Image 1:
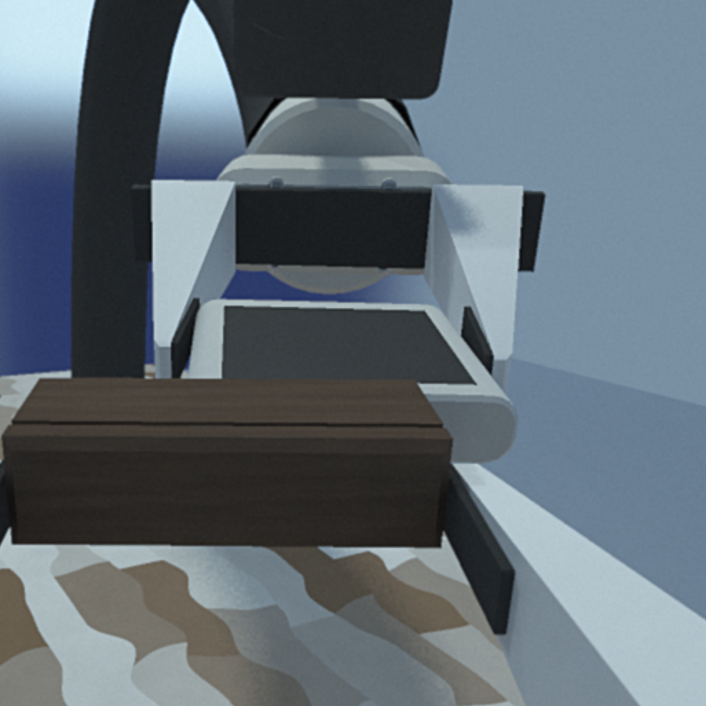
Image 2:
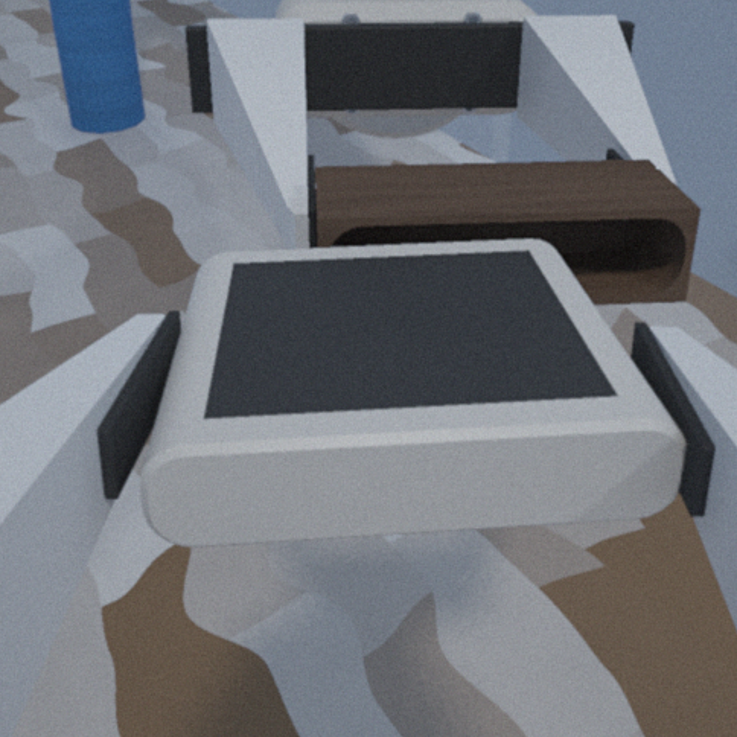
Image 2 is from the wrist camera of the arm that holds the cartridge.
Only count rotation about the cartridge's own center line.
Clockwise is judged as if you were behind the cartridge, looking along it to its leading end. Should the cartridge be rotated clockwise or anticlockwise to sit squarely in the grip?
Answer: Clockwise

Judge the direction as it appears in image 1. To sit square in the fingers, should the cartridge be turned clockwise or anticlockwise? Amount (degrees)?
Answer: Anticlockwise, 2°
